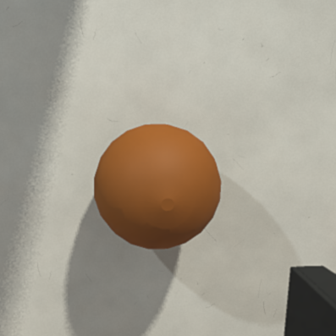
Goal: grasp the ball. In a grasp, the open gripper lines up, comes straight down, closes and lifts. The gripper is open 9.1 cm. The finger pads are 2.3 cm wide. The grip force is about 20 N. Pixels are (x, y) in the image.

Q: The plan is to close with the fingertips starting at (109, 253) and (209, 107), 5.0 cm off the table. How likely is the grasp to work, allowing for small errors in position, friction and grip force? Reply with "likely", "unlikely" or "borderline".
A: borderline
